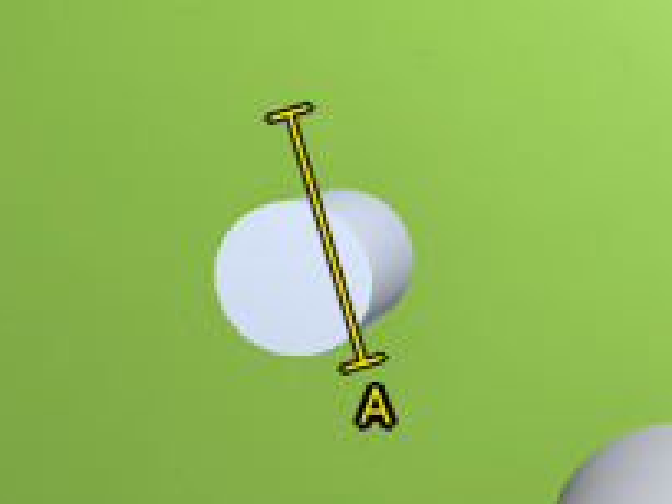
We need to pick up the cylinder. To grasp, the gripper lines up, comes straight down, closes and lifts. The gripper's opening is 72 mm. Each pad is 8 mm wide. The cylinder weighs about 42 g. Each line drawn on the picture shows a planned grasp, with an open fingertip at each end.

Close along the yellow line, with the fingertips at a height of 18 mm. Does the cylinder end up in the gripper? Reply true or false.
true
